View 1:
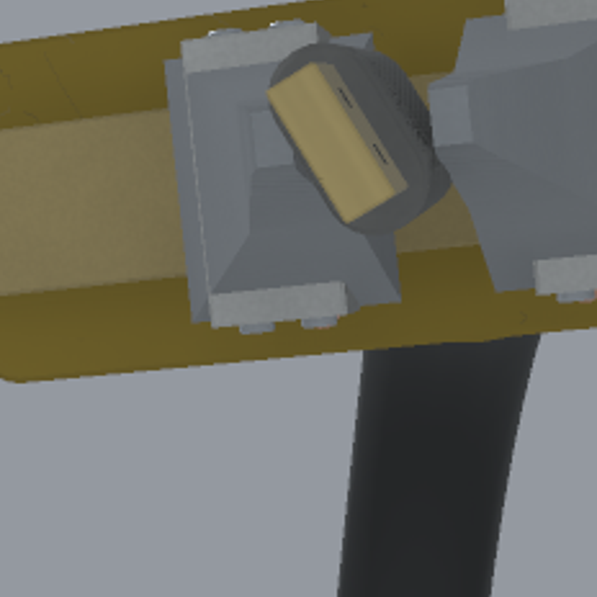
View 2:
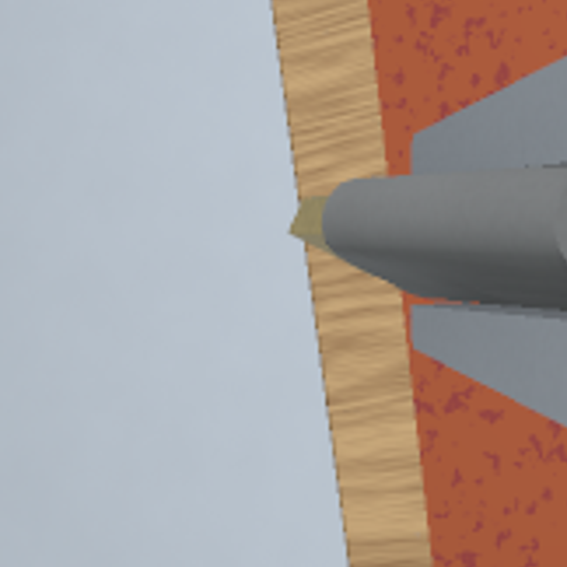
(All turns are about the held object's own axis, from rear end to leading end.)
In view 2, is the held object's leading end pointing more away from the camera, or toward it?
Away

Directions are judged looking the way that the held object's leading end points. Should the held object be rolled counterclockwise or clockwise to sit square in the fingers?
Counterclockwise
